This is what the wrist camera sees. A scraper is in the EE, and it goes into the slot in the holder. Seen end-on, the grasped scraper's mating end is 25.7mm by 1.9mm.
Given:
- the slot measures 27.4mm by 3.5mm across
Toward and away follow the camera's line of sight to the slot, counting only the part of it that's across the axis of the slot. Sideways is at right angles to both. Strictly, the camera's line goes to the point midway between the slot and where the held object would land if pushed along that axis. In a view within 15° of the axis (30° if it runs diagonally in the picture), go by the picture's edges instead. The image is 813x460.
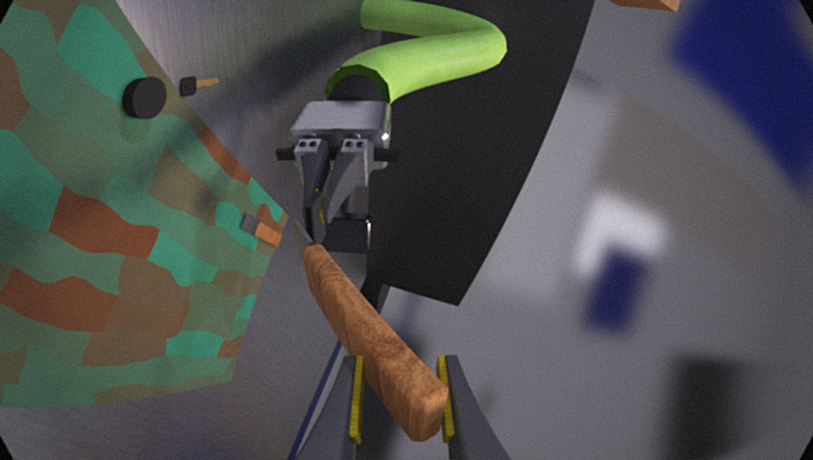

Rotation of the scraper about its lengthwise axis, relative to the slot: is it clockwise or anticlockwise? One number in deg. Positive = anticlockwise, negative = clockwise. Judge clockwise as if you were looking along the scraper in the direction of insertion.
3
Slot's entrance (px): (309, 229)
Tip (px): (295, 237)
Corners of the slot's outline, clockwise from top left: (304, 207), (310, 207), (314, 250), (308, 250)
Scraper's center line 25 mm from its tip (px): (308, 257)
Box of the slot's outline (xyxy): [304, 207, 314, 250]
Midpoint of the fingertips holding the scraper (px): (400, 362)
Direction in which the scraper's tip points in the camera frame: [-0.56, -0.36, 0.75]
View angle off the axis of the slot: 31°
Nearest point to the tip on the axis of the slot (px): (303, 238)
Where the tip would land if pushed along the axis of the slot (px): (302, 227)
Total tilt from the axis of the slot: 33°
